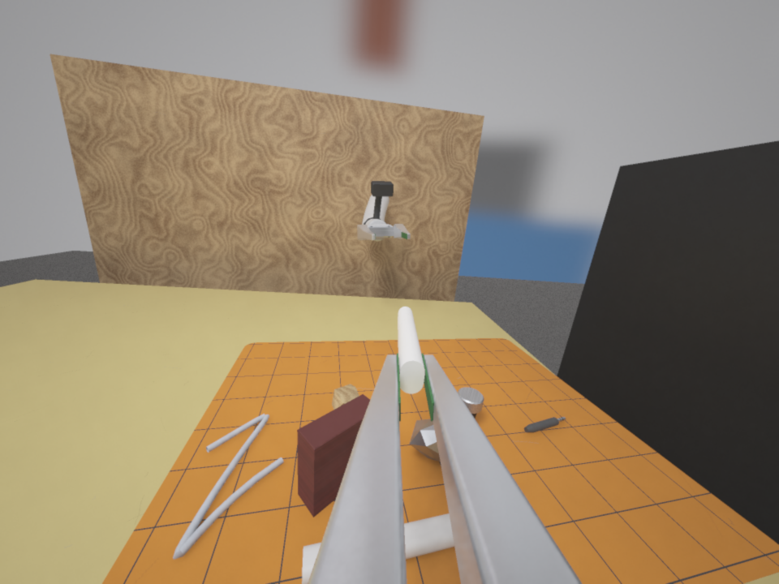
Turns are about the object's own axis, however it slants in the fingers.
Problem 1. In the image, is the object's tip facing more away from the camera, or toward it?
away
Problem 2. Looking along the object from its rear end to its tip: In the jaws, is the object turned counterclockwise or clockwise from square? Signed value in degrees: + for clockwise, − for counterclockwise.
5
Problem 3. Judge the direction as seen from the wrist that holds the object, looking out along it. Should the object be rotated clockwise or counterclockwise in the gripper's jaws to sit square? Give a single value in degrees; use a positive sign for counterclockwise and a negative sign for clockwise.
5
